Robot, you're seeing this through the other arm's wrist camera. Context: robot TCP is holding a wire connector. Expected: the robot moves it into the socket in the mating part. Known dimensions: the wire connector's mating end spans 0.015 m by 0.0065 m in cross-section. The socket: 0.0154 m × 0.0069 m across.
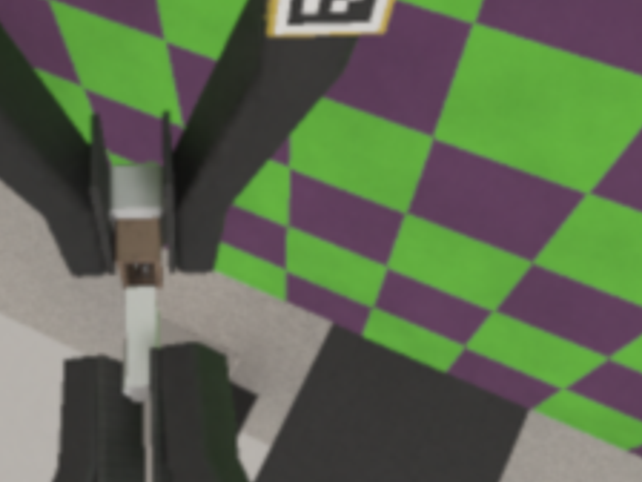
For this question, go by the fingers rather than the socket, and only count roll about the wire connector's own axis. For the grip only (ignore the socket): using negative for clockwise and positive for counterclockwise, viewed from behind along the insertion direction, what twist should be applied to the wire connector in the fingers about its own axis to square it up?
24°
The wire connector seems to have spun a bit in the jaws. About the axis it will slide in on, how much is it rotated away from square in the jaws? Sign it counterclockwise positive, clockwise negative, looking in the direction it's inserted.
-24°
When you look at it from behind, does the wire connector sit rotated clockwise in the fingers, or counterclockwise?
clockwise
